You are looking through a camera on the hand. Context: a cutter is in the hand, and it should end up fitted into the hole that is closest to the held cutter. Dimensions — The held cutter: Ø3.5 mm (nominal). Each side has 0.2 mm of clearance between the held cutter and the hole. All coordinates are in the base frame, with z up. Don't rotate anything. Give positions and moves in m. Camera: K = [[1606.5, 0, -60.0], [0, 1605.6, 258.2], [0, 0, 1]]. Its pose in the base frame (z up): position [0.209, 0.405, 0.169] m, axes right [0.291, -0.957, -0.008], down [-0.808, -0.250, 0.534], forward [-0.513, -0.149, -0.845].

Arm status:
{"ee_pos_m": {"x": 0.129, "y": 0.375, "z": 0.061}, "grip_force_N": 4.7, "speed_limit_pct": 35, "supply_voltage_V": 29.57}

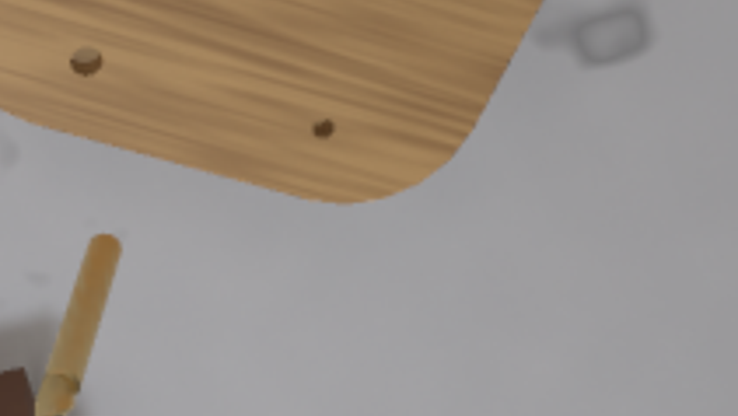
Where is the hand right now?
{"x": 0.129, "y": 0.375, "z": 0.061}

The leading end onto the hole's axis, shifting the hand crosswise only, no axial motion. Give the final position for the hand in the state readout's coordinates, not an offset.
{"x": 0.134, "y": 0.376, "z": 0.061}

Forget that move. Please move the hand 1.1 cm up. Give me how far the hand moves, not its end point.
{"x": 0.000, "y": 0.000, "z": 0.011}
